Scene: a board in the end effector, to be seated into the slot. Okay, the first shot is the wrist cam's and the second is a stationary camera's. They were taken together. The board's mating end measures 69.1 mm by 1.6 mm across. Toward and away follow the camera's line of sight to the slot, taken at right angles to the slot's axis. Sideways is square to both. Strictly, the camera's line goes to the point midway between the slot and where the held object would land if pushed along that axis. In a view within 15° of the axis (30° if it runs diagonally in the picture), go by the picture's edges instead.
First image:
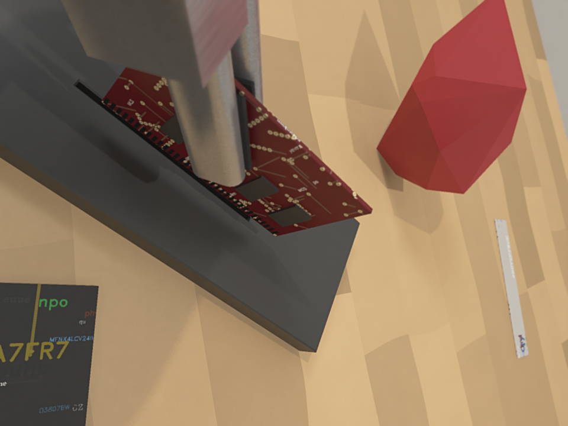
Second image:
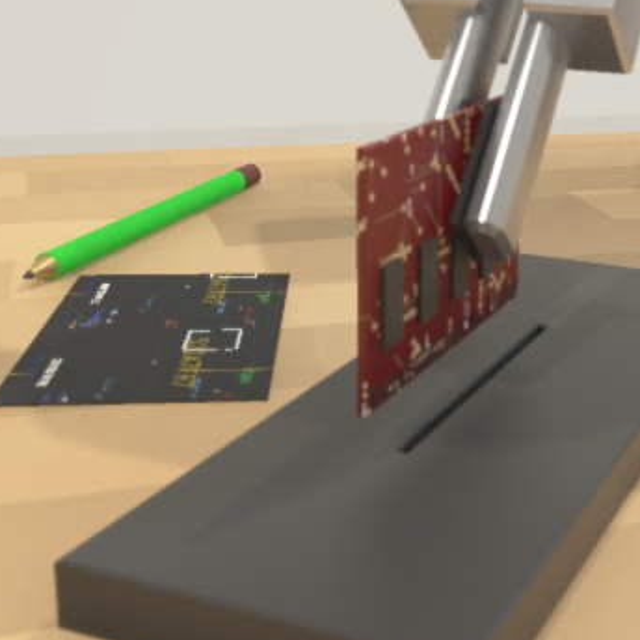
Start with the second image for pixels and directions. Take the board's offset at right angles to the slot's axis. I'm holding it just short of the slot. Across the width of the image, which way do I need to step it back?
To the right.
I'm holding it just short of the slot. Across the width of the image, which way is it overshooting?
To the left.
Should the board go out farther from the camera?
Yes
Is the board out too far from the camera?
No
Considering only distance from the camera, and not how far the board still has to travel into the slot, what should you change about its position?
Move it farther from the camera
